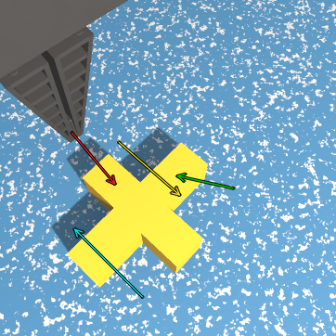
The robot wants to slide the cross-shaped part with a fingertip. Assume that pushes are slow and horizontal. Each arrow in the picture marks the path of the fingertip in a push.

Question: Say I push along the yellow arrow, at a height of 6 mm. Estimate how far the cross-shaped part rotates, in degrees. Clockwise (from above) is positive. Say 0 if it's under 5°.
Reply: 29
